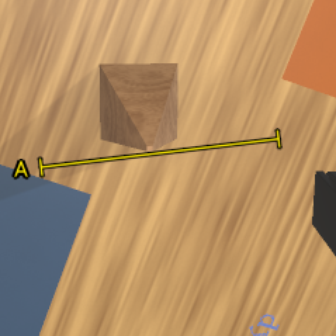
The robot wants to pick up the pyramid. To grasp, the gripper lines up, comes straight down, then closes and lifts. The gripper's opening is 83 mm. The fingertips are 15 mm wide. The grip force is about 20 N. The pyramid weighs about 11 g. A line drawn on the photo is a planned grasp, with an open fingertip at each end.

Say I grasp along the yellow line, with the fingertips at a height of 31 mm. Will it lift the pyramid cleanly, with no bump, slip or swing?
Yes.
